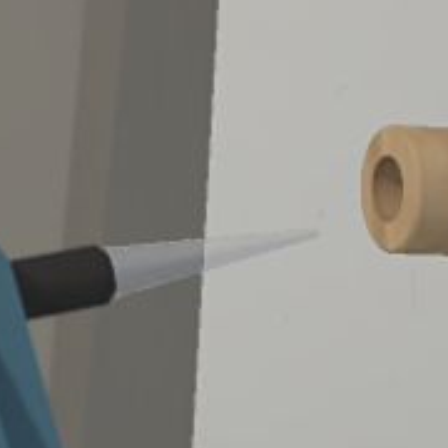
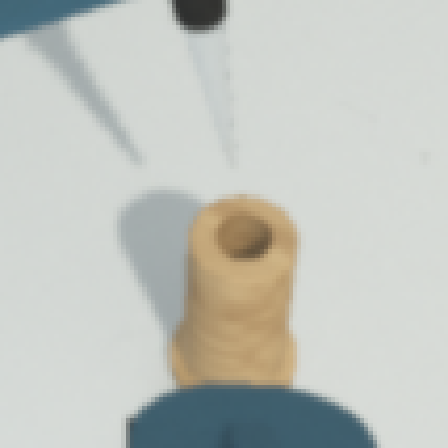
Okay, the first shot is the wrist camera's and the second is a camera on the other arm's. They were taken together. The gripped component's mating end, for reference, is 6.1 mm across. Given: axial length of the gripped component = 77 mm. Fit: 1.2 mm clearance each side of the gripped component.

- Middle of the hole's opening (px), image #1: [387, 188]
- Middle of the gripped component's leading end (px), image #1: [316, 232]
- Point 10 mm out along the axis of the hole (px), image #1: [310, 185]
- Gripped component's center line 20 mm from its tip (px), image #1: [169, 261]
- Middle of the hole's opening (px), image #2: [244, 237]
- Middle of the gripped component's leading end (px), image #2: [233, 166]
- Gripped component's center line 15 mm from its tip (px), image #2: [217, 89]
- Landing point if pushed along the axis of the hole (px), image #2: [230, 198]
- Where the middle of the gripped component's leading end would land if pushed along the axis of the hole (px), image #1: [372, 234]
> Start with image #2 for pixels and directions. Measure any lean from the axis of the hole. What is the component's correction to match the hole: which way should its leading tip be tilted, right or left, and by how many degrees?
Left, 11 degrees
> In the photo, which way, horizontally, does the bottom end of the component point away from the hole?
Right
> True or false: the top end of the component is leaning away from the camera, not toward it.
True
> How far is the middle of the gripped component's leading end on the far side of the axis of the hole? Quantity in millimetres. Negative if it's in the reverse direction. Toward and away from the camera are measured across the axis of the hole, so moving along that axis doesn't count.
6.8
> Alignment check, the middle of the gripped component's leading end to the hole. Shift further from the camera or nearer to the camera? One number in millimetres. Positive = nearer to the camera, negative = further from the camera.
6.8
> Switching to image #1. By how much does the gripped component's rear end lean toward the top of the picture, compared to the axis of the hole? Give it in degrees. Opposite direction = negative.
-12
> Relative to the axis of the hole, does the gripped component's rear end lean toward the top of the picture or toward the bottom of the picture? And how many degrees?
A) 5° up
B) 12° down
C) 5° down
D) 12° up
B
